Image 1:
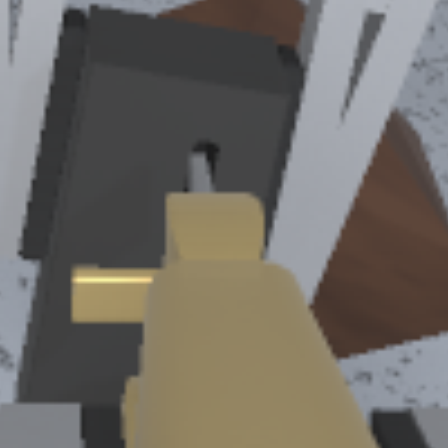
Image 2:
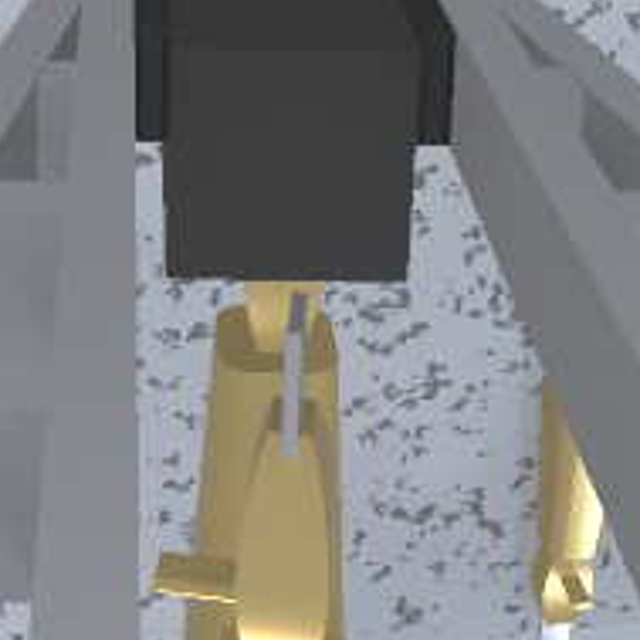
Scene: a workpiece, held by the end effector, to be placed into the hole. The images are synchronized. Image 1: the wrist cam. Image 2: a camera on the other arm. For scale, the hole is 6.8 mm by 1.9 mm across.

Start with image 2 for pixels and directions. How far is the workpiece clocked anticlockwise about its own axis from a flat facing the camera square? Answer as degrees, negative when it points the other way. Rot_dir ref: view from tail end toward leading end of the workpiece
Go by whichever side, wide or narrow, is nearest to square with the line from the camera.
+3
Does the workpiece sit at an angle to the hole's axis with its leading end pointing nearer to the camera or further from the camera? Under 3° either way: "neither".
neither
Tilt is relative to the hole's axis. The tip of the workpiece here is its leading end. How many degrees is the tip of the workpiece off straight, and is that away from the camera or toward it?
2°, away from the camera
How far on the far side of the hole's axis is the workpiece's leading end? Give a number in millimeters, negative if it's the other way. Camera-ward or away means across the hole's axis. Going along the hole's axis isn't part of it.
-2
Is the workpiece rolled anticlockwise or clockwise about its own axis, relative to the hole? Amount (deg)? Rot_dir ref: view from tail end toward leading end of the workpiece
Anticlockwise, 10°
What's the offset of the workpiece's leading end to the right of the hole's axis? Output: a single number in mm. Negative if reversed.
-1
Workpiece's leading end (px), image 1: (197, 191)
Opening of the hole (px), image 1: (198, 183)
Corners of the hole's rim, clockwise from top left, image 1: (195, 139), (220, 143), (201, 226), (177, 222)
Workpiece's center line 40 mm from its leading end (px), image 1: (234, 410)
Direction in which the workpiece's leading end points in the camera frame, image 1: [0.01, -0.36, 0.93]
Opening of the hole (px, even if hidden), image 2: (309, 222)
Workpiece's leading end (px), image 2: (297, 312)
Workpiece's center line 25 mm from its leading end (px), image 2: (284, 628)
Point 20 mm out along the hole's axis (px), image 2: (297, 475)
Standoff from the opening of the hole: 6 mm
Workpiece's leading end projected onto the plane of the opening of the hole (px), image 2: (300, 232)
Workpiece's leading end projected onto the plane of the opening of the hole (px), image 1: (193, 163)
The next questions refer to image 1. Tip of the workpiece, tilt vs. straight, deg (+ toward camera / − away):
-2°
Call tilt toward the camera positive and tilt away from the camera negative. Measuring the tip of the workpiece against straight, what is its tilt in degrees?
-2°
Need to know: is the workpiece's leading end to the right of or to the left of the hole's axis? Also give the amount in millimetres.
0 mm
